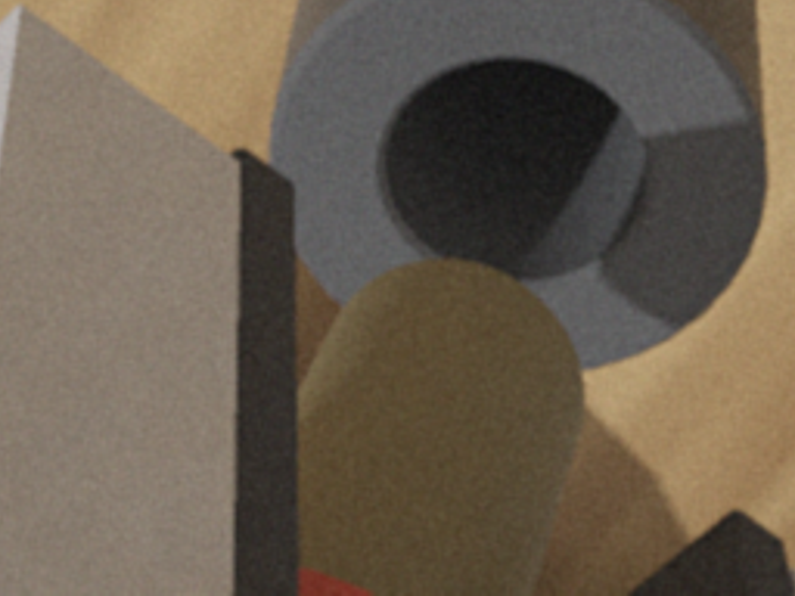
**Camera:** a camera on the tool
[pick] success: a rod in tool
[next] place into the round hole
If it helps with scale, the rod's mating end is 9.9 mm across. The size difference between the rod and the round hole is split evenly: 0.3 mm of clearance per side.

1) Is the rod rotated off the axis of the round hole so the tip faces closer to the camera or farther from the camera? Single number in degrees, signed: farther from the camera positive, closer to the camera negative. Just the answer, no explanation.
13
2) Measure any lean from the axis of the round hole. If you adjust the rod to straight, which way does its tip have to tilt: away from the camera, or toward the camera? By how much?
Toward the camera, 13 degrees
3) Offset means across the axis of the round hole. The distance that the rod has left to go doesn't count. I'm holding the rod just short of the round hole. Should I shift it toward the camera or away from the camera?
I should shift it toward the camera.
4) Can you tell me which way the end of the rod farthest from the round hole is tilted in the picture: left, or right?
Left
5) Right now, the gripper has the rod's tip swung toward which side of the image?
Right
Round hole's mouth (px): (515, 175)
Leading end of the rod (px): (453, 387)
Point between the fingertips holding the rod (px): (272, 556)
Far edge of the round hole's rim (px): (505, 284)
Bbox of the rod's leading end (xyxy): [323, 259, 585, 514]
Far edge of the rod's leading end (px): (438, 511)
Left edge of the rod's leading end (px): (323, 364)
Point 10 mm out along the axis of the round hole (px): (503, 332)
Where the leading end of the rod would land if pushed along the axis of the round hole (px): (470, 216)
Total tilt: 15°
